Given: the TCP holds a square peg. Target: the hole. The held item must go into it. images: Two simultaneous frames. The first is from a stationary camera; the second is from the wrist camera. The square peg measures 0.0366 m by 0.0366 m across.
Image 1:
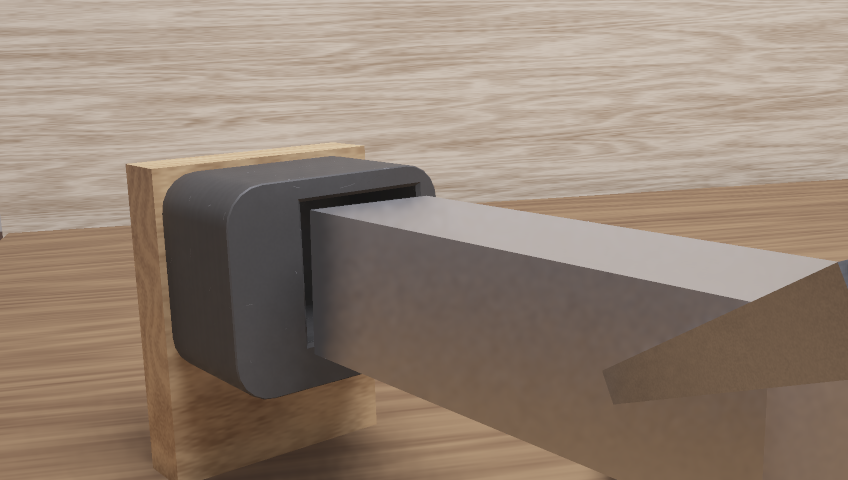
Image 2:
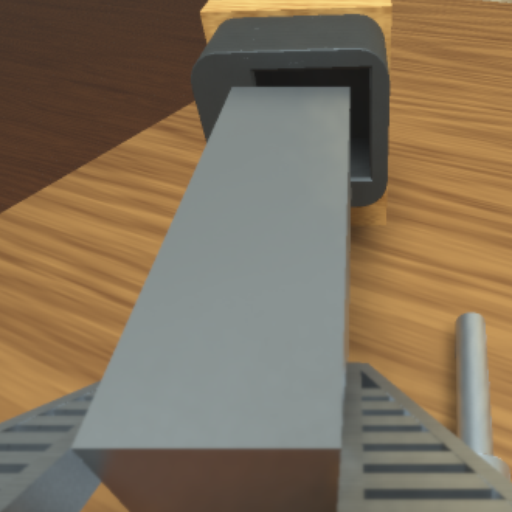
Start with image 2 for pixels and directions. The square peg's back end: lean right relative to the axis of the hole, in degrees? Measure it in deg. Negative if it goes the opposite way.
0

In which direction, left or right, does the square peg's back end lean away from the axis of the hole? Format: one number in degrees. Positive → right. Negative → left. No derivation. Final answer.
0

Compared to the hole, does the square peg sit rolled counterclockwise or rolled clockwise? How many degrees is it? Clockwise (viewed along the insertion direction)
1° clockwise

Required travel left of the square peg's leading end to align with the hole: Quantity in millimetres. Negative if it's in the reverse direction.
-6.0
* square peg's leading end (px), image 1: (372,272)
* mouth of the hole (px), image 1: (365,262)
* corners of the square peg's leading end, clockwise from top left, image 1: (309,209), (426,195), (428,328), (314,354)
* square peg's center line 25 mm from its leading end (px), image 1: (433,289)
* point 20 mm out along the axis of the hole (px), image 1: (410,274)
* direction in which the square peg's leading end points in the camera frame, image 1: [-0.62, -0.13, 0.77]
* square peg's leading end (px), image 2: (296,145)
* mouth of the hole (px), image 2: (316,130)
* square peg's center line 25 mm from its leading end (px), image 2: (289,183)
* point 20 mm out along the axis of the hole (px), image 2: (313,157)
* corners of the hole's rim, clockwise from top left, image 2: (253,72), (369,69), (370,178), (272,181)
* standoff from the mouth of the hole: 11.8 mm
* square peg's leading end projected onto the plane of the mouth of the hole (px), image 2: (299,129)
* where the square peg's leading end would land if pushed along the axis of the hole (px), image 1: (346,265)
